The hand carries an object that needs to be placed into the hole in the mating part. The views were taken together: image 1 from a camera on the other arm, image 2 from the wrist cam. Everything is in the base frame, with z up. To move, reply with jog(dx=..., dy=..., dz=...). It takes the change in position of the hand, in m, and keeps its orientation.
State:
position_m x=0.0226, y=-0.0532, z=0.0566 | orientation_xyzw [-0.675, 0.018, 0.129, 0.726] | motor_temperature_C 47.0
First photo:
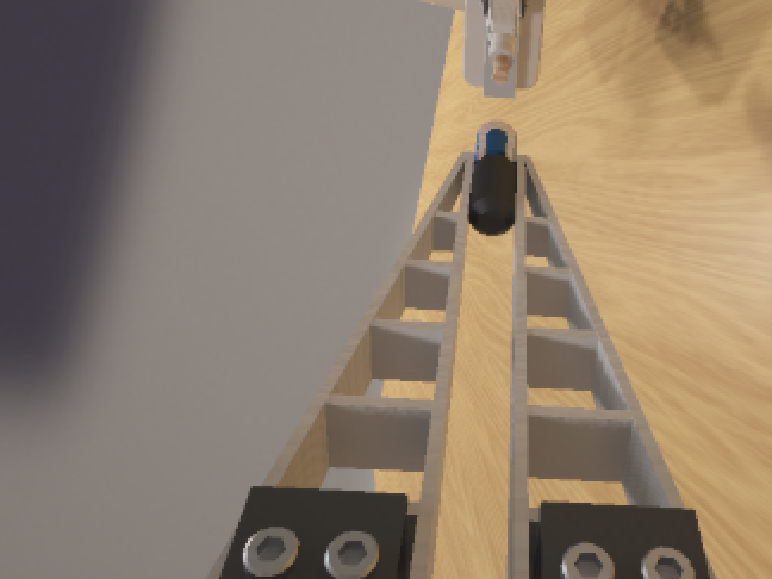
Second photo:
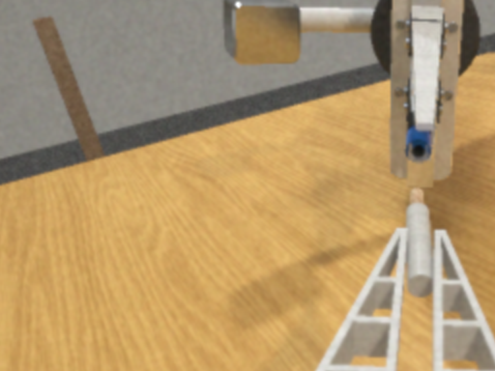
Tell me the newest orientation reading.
[-0.675, 0.018, 0.129, 0.726]
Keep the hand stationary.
jog(dx=0.0000, dy=0.0000, dz=0.0000)
